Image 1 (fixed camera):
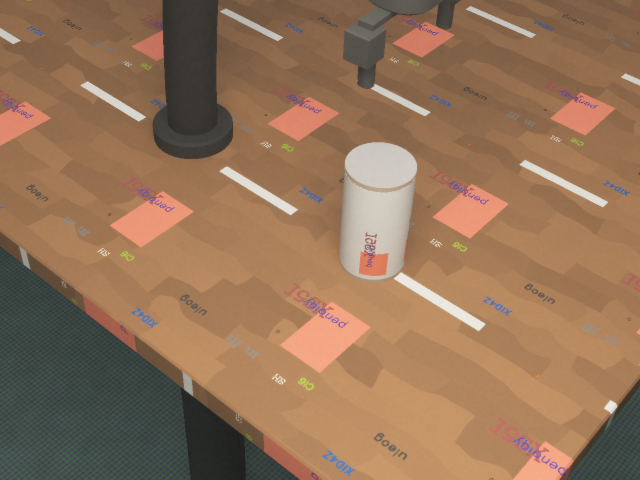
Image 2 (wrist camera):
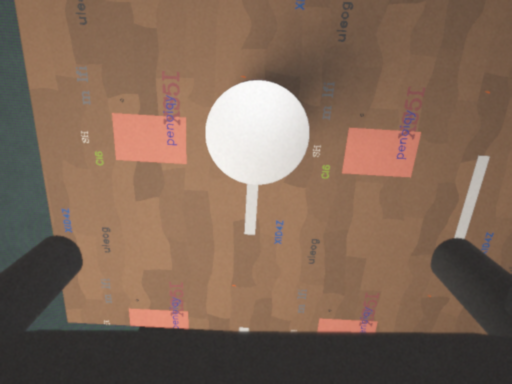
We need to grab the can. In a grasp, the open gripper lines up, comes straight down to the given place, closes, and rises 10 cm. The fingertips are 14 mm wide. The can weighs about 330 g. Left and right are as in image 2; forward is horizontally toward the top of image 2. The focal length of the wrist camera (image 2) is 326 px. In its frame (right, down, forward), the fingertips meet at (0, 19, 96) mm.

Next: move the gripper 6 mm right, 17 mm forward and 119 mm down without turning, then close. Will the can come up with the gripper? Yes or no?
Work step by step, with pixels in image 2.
Open fingertips: (184, 131) and (349, 132)
Their height above the table: 127 mm
Way in: clear.
Between the pads: nothing. They close 5 mm short of it.
Answer: No

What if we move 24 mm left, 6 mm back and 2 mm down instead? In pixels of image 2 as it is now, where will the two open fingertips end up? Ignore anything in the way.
(12, 269) and (344, 271)

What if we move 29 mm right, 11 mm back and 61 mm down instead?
(210, 210) and (423, 211)

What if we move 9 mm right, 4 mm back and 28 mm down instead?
(145, 227) and (416, 228)

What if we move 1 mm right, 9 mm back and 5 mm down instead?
(99, 271) and (420, 273)

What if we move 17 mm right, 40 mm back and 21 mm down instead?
(169, 316) and (428, 318)

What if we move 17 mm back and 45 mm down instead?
(141, 236) and (373, 237)
